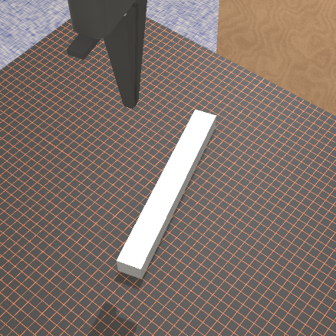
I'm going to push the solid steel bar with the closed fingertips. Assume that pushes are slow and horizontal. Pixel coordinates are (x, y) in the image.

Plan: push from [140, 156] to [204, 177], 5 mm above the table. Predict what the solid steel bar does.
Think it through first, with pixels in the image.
In the image, it goes mostly right.
The center of mass is at [170, 187].
The push's line passes above the center of mass.
Pushing right, above the center of mass, turns it clockwise.
Answer: It slides, and turns clockwise by about 25° (seen from above).
